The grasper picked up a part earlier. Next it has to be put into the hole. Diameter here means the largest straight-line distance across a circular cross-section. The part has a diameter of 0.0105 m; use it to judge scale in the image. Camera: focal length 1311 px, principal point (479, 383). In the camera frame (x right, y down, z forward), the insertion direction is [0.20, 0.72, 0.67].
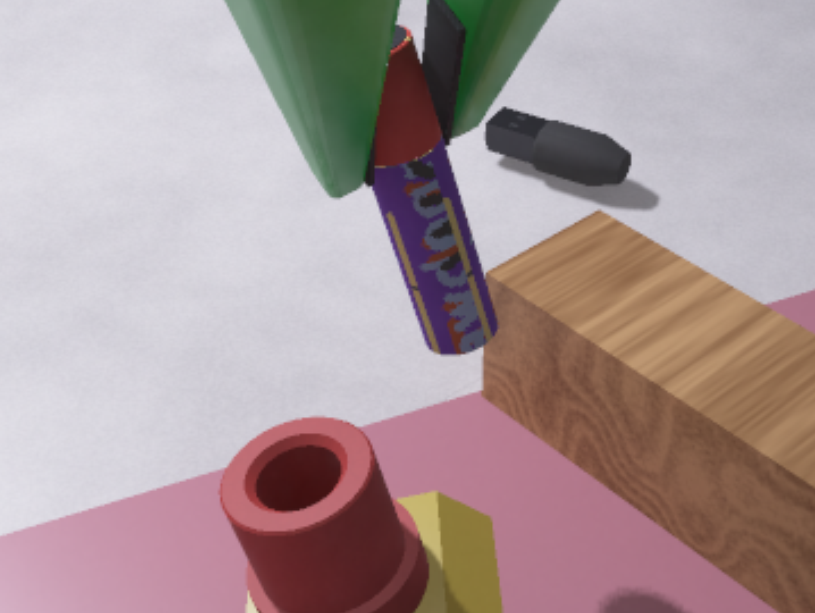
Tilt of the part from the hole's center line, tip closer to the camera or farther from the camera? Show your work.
If it were straight, the part would be seen about 50° from end-on
It's seen about 56° from end-on
Its back end leans 56 - 50 = 6° farther from the camera, so its tip points closer to the camera
=> Closer
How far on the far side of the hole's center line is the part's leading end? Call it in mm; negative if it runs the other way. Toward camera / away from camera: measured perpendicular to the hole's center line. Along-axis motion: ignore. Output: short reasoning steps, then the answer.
Tip at (462, 334), hole at (295, 471)
Gap along the axis ≈ 3.9 mm
Pushed straight in, it lands at (468, 354)
Its miss has a component of 53.8 px farther from the camera
Scale that way ≈ 4.86 px/mm
Offset = 53.8 / 4.86 = 11.1 mm
=> 11.1
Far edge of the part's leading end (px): (454, 316)
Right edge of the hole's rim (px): (338, 457)
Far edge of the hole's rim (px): (288, 443)
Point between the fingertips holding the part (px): (395, 147)
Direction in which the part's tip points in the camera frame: [0.25, 0.77, 0.59]
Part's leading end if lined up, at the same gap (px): (287, 451)
